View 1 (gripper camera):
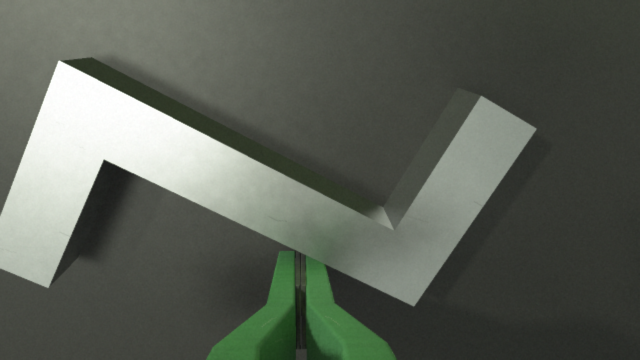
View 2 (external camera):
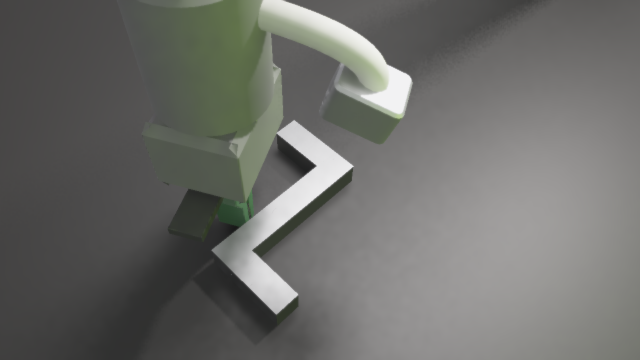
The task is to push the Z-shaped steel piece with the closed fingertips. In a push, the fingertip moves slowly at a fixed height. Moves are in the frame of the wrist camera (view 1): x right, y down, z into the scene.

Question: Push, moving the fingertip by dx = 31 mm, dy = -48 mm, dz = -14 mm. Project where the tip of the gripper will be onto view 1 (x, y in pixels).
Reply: (408, 122)

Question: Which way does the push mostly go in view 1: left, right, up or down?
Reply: up

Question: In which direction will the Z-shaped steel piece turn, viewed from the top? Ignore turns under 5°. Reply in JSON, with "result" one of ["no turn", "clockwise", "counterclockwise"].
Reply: {"result": "counterclockwise"}
